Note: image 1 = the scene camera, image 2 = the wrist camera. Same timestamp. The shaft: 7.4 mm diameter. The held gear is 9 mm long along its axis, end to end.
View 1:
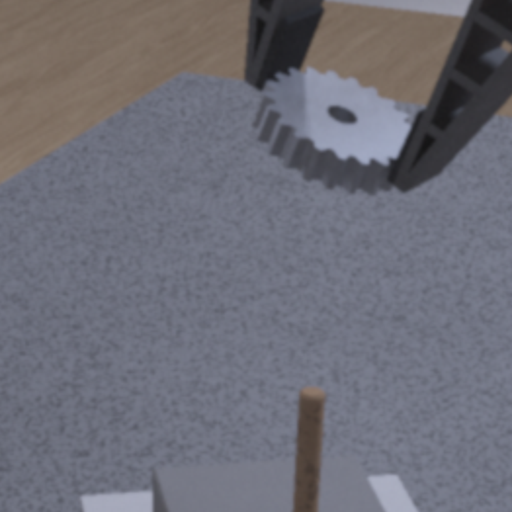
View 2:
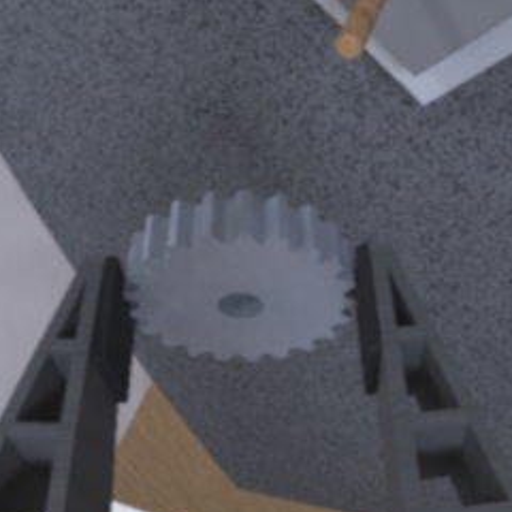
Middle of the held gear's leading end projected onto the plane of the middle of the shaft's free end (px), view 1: (314, 389)
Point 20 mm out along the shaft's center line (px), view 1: (316, 325)
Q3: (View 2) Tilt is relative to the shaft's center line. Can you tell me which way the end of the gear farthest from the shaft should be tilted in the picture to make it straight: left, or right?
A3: Left
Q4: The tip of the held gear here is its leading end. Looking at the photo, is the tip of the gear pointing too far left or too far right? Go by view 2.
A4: It's pointing too far left.
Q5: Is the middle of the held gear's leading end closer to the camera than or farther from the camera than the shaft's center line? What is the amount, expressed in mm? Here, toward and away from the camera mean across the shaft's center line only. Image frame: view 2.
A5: Closer, 1 mm
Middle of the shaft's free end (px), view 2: (347, 49)
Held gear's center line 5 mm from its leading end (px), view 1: (336, 129)
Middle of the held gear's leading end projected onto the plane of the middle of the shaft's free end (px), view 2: (347, 45)
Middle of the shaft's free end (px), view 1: (312, 391)
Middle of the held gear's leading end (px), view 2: (241, 264)
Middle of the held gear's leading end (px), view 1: (329, 145)
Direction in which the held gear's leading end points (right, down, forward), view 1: [-0.29, 0.70, 0.65]
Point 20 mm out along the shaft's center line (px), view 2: (323, 99)
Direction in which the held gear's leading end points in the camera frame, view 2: [-0.05, -0.63, 0.78]
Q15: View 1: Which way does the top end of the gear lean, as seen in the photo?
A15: Right
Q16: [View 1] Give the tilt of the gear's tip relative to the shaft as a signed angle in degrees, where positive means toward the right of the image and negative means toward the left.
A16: -18°
